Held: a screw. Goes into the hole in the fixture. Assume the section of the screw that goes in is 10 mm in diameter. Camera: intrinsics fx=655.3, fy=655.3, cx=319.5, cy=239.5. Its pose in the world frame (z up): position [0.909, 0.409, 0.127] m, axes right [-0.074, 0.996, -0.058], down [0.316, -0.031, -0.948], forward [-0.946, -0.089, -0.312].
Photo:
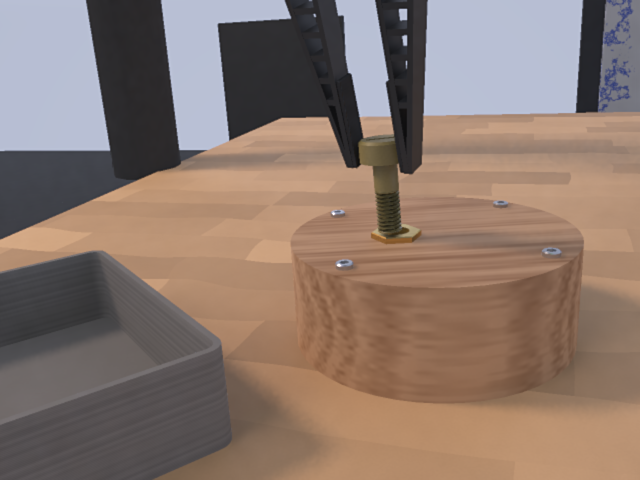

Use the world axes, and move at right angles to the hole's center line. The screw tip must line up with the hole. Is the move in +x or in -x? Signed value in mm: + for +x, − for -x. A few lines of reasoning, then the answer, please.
Move right ≈ 2.5 mm, along [0.02, 1.00, 0.00]
Move away from the camera ≈ 3.5 mm, along [-1.00, 0.02, 0.00]
x: 2.5 × 0.02 + 3.5 × -1.0 = -3.4 mm
=> -3.4
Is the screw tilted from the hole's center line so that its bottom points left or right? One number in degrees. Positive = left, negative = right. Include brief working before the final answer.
Bottom at [389, 230]
30 mm back along its center line: [384, 156]
If it were straight, that would be at [387, 156]
The difference has a component of 3.7 px left
At about 2.6 px/mm, that's 3.7 / 2.6 = 1.4 mm
Its rear end leans asin(1.4 / 30) = 3° that way, so its bottom points right
=> -3
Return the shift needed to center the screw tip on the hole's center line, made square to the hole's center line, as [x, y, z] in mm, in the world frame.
[-3.4, 2.6, 0.0]
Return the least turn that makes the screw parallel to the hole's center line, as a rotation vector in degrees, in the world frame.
[-3, 0, 0]
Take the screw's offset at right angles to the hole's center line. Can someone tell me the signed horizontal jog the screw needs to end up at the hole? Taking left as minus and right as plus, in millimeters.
+2.5 mm
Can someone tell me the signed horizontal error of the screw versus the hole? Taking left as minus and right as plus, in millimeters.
-2.5 mm
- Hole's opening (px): [396, 230]
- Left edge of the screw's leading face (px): [377, 231]
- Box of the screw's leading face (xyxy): [377, 226, 401, 234]
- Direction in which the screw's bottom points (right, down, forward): [0.10, 0.95, 0.31]
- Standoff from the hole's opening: 1.3 mm
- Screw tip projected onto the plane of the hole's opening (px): [389, 233]
